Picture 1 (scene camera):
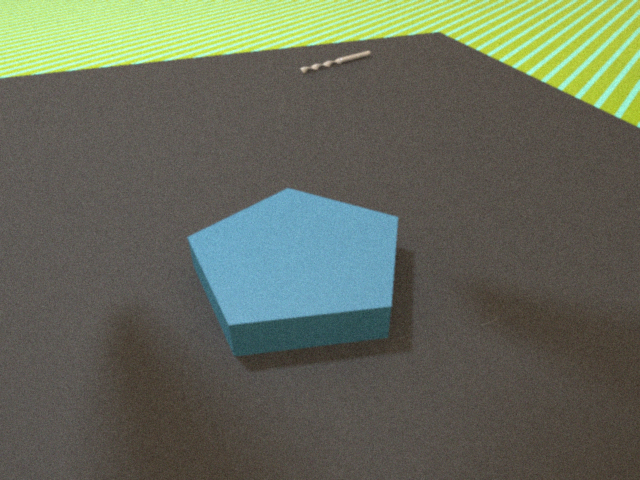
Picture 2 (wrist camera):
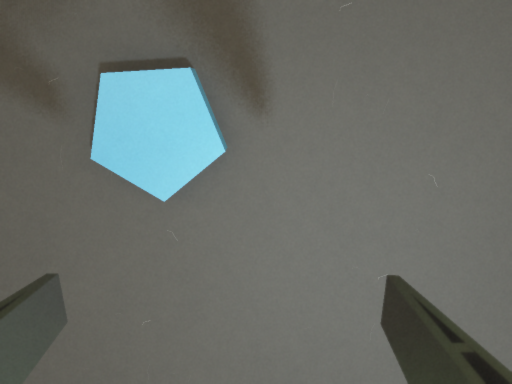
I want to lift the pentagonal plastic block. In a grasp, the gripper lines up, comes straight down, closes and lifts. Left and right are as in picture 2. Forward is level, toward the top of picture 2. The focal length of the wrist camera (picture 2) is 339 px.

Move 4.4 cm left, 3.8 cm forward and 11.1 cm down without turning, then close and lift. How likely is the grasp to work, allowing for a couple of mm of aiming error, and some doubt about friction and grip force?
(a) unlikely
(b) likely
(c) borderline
b

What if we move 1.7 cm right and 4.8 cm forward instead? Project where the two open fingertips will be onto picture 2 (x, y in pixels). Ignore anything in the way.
[102, 123] and [481, 124]
